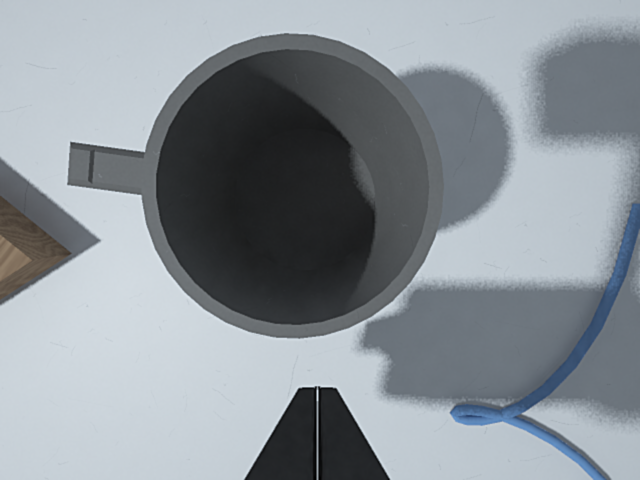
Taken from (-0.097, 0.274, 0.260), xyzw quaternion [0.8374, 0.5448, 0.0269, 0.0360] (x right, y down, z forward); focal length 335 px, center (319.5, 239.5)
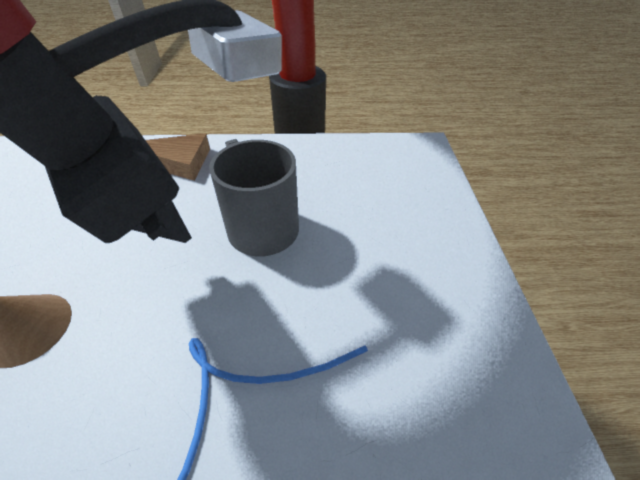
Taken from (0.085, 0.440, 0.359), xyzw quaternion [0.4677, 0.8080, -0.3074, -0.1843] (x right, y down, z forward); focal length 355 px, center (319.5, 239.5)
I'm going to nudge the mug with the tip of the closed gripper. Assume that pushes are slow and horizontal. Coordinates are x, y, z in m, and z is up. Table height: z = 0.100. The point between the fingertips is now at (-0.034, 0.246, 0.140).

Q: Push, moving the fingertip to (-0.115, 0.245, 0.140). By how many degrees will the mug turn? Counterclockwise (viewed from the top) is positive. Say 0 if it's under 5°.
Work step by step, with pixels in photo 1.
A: The push goes from (317, 392) to (221, 196).
In photo 1, it goes mostly up.
The center of mass is at (285, 196).
The push's line passes left of the center of mass.
Pushing up, left of the center of mass, turns it clockwise.
Answer: -26
